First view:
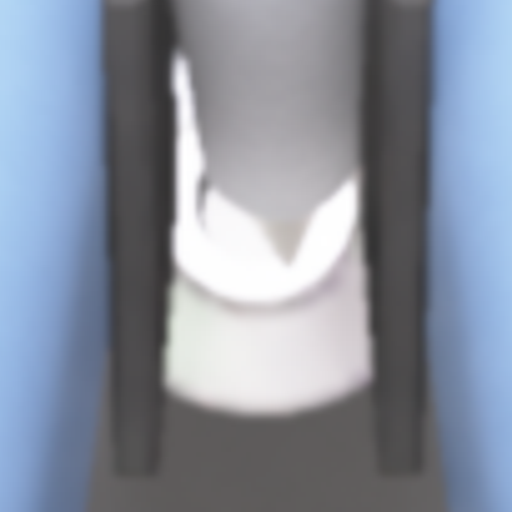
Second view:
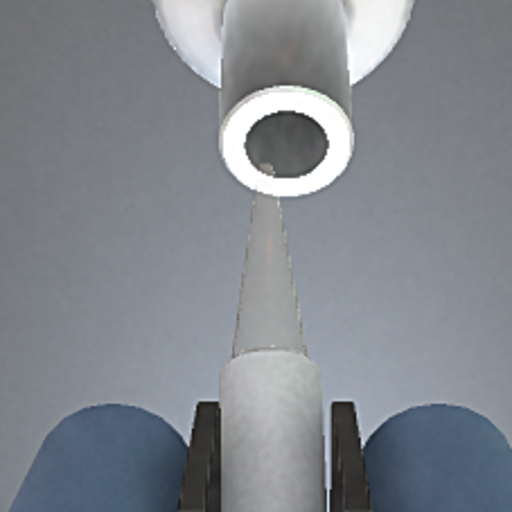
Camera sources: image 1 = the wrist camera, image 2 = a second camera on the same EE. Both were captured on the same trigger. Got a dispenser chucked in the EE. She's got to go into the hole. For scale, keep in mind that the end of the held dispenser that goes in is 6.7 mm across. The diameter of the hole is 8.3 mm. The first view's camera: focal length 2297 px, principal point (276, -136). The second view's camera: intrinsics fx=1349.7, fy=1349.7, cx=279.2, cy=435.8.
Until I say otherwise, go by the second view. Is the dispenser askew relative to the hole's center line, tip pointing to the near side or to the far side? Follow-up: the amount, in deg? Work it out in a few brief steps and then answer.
If it were straight, the dispenser would be seen about 38° from end-on
It's seen about 53° from end-on
Its tail end leans 53 - 38 = 15° to the far side, so its tip points to the near side
Answer: near side, 15 degrees

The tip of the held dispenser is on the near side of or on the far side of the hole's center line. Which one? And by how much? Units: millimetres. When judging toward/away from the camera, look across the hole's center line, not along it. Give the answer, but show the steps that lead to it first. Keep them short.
Tip at (265, 167), hole at (286, 145)
Gap along the axis ≈ 8.6 mm
Pushed straight in, it lands at (265, 110)
Its miss has a component of 35.7 px to the near side
Scale that way ≈ 8.6 px/mm
Offset = 35.7 / 8.6 = 4.2 mm
Answer: near side, 4.2 mm

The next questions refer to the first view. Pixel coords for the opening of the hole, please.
(256, 198)

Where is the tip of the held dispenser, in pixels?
(287, 259)

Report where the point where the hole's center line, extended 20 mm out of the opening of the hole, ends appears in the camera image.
(250, 178)

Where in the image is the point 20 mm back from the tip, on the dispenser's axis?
(279, 150)

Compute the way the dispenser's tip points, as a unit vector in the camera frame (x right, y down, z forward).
[0.02, 0.44, 0.90]

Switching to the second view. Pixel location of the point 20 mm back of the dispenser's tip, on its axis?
(269, 361)

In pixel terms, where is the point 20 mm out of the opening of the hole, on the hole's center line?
(289, 287)

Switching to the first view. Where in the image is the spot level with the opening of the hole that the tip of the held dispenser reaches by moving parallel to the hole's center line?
(287, 264)

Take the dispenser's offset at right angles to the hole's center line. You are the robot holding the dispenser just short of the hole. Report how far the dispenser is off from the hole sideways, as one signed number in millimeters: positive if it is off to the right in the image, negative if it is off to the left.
+2.0 mm

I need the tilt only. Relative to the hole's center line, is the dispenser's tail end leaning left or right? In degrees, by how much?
left, 1 degree

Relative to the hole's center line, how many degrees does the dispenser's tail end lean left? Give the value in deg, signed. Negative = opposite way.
+1
